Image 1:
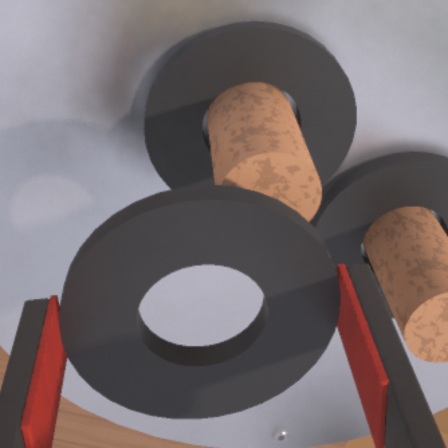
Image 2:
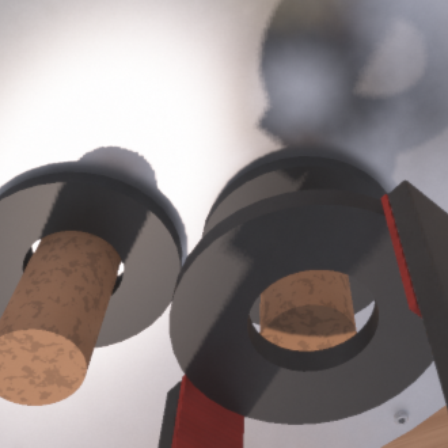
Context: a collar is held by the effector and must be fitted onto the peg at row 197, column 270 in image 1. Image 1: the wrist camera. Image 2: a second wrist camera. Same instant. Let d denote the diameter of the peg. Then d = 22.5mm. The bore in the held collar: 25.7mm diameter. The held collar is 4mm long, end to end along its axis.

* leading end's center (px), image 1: [201, 298]
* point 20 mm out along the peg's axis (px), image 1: [289, 273]
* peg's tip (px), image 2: [308, 343]
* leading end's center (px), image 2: [312, 302]
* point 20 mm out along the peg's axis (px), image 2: [314, 438]
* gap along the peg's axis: 9 mm
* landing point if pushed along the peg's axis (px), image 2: [309, 266]
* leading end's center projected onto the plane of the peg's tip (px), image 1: [198, 262]
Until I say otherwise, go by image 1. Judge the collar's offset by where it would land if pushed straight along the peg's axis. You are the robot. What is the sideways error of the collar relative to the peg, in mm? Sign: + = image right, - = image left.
-17 mm
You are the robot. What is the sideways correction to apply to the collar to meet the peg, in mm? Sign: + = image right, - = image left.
+17 mm
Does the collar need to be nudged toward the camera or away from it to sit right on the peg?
Toward it
